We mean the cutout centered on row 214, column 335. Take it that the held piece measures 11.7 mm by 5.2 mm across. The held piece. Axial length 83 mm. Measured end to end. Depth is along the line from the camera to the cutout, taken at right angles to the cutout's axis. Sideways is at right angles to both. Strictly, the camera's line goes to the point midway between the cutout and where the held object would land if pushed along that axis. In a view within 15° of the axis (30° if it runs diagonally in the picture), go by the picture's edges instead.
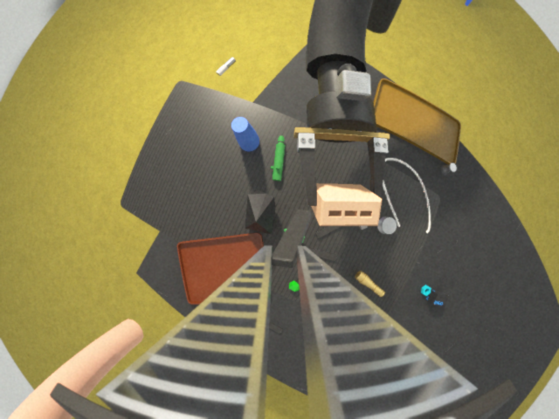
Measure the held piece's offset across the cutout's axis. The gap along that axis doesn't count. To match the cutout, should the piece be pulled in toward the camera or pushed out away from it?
Pushed out
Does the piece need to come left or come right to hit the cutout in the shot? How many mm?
Right, 24 mm
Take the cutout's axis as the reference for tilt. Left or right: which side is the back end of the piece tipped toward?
Left
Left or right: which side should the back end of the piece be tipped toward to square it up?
Right
